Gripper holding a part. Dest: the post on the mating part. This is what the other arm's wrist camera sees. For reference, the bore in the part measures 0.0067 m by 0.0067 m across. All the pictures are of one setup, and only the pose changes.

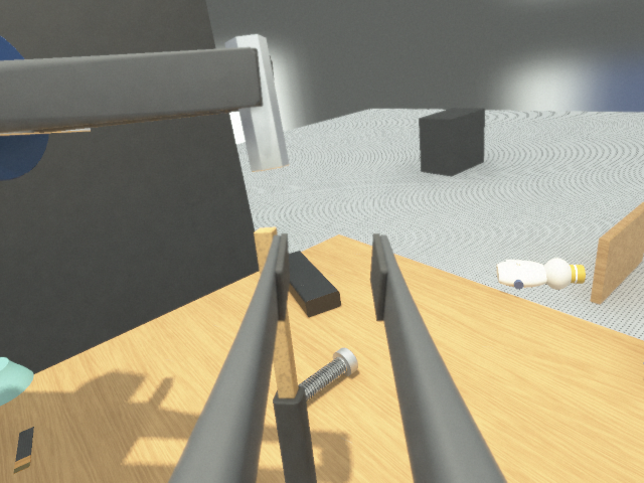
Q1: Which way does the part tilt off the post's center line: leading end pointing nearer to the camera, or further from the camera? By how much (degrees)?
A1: 2 degrees nearer
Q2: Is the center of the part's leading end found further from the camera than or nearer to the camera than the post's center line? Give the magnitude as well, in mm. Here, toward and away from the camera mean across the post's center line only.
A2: 9 mm further
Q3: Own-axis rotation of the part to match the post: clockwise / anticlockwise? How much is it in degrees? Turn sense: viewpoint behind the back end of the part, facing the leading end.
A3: 6 degrees anticlockwise
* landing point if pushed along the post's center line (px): (277, 222)
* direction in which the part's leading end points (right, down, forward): [0.17, 0.96, 0.22]

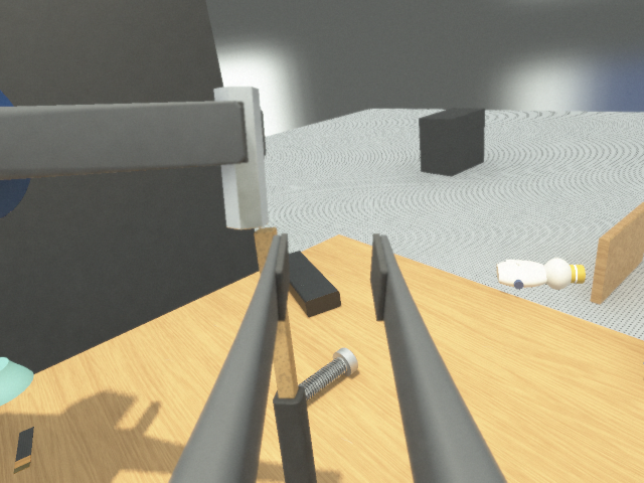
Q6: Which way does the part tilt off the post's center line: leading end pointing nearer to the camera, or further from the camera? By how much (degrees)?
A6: 1 degree nearer
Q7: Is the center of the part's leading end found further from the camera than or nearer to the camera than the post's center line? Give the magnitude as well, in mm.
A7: 5 mm nearer
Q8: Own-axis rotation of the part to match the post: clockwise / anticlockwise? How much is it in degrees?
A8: 0 degrees
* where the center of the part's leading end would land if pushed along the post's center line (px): (249, 234)
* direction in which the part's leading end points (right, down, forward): [0.04, 0.97, 0.22]

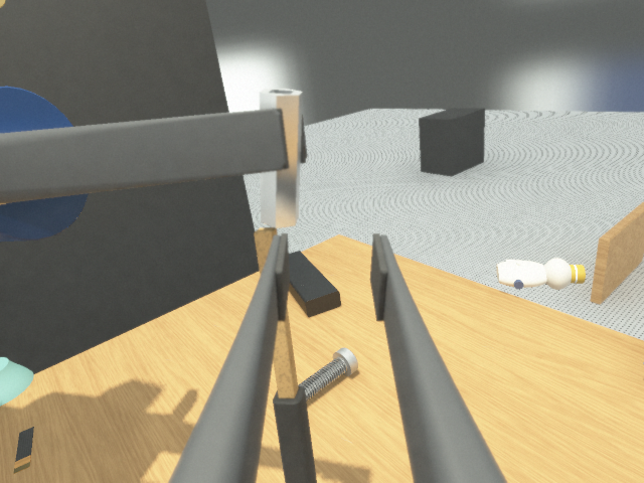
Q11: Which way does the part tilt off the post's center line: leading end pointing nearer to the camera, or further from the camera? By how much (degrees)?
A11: 14 degrees further
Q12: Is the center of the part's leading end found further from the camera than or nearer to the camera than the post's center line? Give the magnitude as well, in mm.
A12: 2 mm further
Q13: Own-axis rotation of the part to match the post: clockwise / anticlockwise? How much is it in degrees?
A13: 3 degrees clockwise
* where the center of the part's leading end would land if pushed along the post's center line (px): (280, 226)
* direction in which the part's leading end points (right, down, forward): [-0.05, 0.89, 0.46]

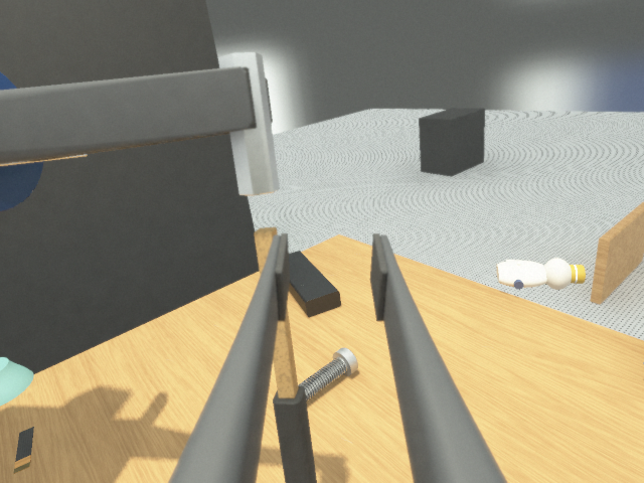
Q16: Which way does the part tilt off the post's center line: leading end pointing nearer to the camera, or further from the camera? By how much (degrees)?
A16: 0 degrees
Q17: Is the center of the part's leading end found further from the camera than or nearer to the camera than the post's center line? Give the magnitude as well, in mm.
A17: 0 mm
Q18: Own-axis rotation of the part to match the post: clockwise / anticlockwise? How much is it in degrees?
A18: 0 degrees
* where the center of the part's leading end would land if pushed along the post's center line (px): (265, 229)
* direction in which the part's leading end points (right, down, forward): [0.11, 0.96, 0.25]

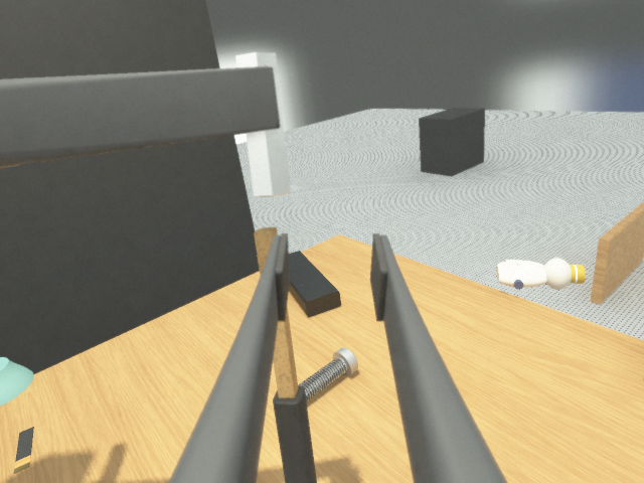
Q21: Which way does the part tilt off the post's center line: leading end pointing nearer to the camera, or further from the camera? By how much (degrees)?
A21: 1 degree further
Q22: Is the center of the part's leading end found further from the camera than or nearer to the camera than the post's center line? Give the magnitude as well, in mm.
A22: 1 mm nearer
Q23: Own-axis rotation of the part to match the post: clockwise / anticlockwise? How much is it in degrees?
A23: 18 degrees clockwise
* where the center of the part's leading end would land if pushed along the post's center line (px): (276, 228)
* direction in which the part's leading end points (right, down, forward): [0.08, 0.96, 0.26]

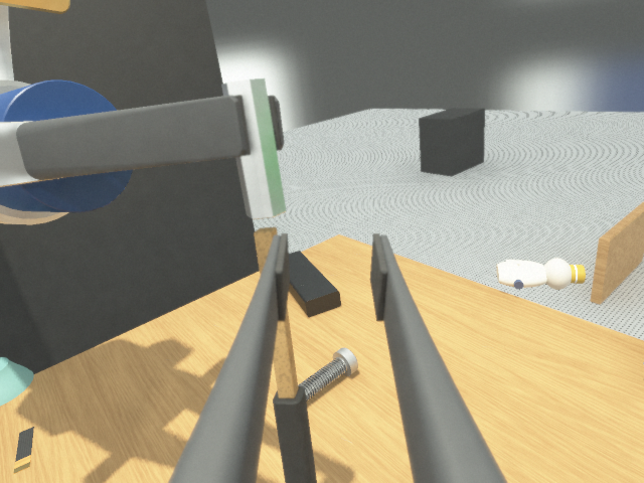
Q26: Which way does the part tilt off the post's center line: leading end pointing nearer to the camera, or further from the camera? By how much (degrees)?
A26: 3 degrees further
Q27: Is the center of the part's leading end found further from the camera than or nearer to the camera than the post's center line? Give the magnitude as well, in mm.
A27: 0 mm
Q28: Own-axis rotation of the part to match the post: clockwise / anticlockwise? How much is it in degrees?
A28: 24 degrees anticlockwise
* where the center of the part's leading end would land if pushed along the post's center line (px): (268, 229)
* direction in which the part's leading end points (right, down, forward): [0.13, 0.94, 0.31]

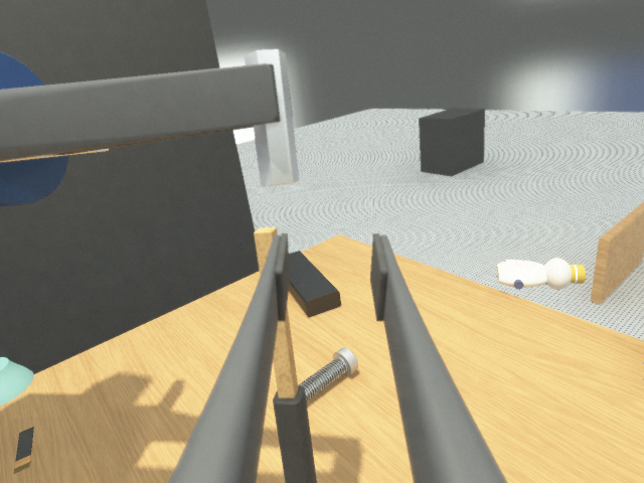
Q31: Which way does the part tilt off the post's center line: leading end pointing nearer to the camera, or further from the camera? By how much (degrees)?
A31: 3 degrees nearer
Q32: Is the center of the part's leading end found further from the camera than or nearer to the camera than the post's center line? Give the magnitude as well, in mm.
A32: 6 mm further
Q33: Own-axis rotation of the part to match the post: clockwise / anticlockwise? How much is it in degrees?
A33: 5 degrees anticlockwise
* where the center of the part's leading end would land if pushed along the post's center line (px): (285, 223)
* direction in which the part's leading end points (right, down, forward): [0.10, 0.98, 0.19]

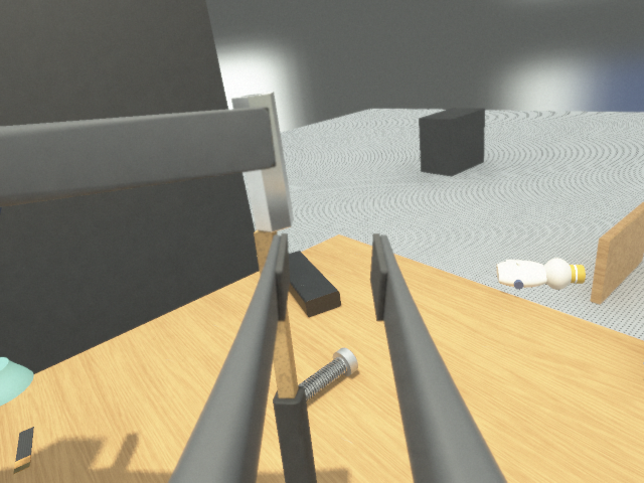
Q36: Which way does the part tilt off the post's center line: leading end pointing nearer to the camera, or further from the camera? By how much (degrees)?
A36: 8 degrees further
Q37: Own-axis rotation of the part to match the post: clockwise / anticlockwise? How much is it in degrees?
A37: 6 degrees clockwise
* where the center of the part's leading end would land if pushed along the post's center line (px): (275, 228)
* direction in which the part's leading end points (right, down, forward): [0.12, 0.92, 0.38]
